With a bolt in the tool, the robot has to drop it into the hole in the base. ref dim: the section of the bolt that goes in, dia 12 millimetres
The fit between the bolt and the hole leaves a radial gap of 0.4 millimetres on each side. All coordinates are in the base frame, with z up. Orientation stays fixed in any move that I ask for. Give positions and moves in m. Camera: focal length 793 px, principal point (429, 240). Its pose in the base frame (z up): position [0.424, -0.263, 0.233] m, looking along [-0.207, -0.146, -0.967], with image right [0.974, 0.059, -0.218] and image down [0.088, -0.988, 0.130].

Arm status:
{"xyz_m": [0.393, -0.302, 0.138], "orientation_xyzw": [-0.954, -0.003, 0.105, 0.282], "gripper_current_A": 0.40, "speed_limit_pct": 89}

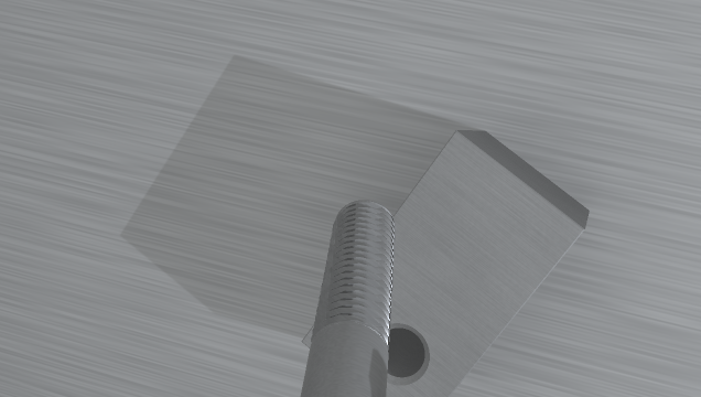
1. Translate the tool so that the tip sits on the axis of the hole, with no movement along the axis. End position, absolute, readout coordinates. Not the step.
[0.390, -0.339, 0.138]

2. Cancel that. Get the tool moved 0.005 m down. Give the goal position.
[0.393, -0.302, 0.133]

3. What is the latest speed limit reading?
89%
